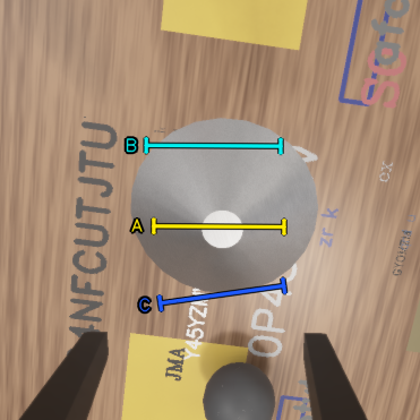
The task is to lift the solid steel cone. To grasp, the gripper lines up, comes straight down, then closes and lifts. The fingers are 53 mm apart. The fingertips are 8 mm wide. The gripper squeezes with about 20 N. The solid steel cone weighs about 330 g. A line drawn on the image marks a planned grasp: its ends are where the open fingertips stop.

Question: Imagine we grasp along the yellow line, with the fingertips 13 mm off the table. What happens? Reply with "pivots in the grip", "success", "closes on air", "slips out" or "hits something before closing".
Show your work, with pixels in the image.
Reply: Open fingertips: (153, 226) and (284, 226)
Way in: clear.
The fingers overlap it by 7 mm from their tips.
They meet a corner or a slope.
That's too steep for friction to hold.
Answer: slips out
